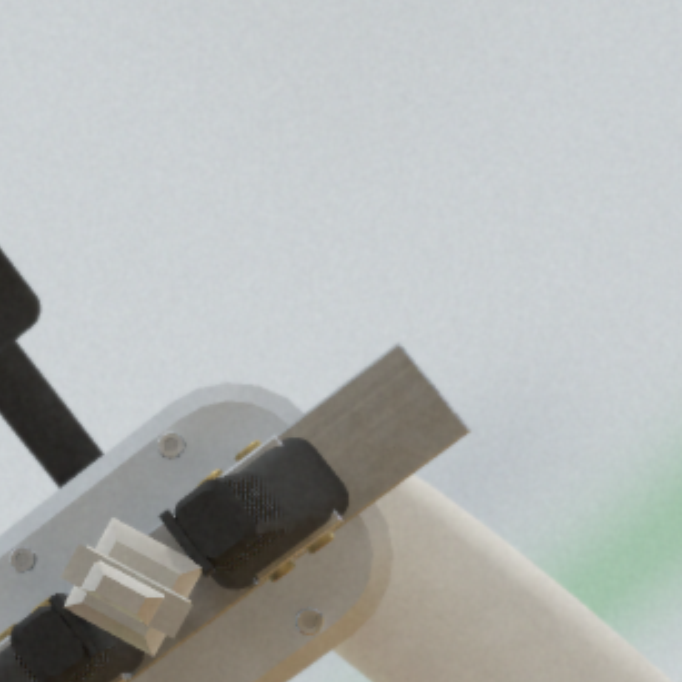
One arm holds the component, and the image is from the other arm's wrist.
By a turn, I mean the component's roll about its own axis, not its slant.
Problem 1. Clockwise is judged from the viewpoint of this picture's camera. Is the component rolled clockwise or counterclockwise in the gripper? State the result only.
counterclockwise
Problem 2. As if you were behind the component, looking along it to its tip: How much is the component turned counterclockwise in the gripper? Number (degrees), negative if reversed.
-24
